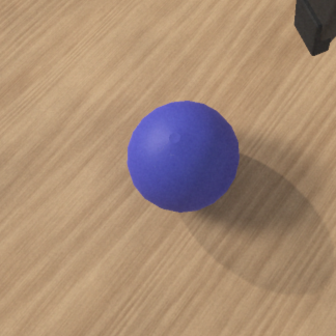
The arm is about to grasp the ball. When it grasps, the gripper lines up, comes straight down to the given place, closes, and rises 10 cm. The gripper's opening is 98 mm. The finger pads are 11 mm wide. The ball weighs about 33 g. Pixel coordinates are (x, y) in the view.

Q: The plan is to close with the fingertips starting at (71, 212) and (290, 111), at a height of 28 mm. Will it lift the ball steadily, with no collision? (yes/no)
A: yes
